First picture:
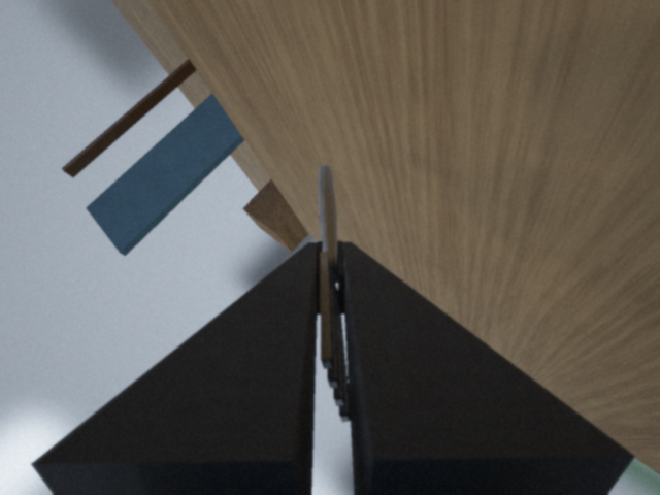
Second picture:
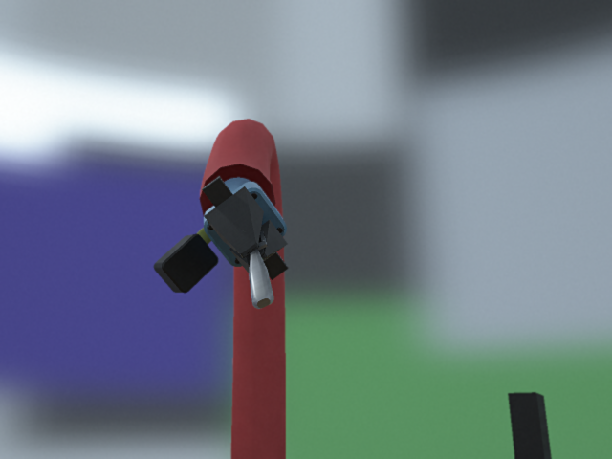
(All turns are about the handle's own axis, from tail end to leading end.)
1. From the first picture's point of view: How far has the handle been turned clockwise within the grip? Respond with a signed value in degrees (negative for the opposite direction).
-12
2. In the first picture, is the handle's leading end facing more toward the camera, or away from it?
away
